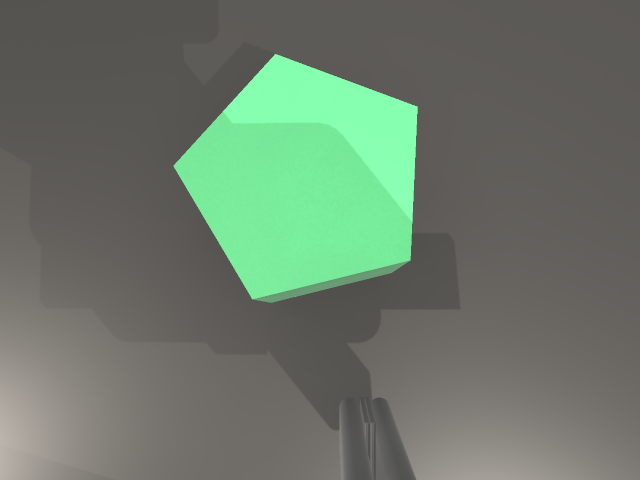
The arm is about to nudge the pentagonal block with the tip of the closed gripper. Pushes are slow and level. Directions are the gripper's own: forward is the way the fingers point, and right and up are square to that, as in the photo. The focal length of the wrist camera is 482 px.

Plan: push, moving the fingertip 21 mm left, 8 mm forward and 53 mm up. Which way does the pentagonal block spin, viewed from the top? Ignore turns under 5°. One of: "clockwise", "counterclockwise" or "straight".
clockwise
